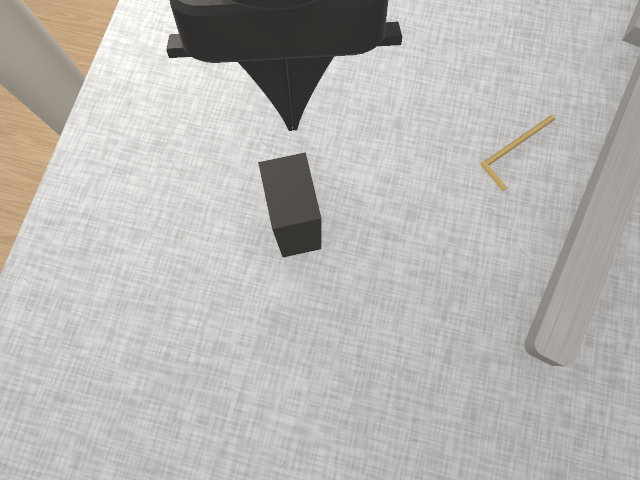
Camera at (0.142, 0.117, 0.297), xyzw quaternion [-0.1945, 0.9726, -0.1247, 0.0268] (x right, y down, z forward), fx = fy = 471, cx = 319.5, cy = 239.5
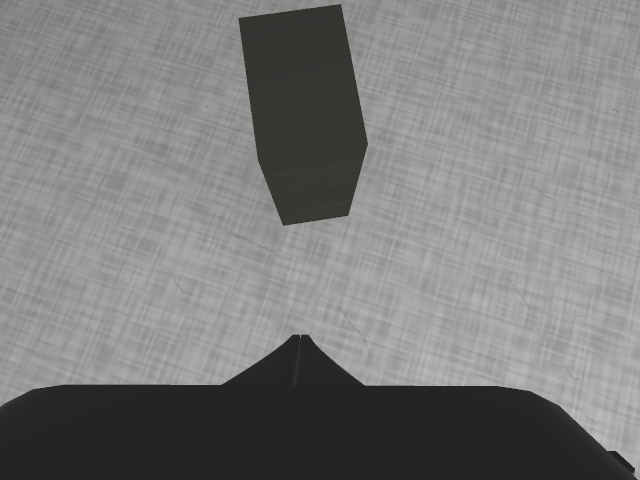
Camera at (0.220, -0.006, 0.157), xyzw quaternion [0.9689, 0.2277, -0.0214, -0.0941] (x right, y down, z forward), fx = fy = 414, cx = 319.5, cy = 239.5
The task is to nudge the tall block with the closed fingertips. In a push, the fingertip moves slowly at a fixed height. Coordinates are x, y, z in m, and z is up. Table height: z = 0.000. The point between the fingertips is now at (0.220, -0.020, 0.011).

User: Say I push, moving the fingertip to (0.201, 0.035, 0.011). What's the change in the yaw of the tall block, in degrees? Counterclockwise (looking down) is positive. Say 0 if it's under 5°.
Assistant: 9

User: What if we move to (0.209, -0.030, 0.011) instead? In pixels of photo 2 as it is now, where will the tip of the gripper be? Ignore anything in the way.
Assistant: (257, 373)
